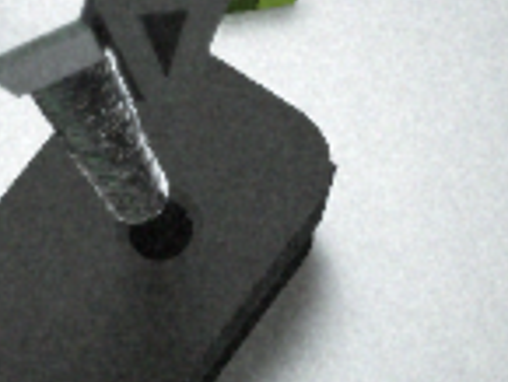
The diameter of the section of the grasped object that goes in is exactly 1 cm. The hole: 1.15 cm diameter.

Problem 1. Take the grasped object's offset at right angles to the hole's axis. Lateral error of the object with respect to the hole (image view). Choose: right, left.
Left
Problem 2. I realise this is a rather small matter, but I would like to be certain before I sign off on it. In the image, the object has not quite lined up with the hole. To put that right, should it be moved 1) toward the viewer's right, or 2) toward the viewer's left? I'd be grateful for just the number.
1
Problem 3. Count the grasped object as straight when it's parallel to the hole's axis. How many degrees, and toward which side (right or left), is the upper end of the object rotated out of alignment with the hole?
4° to the left
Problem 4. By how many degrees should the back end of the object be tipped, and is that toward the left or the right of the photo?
4°, toward the right.
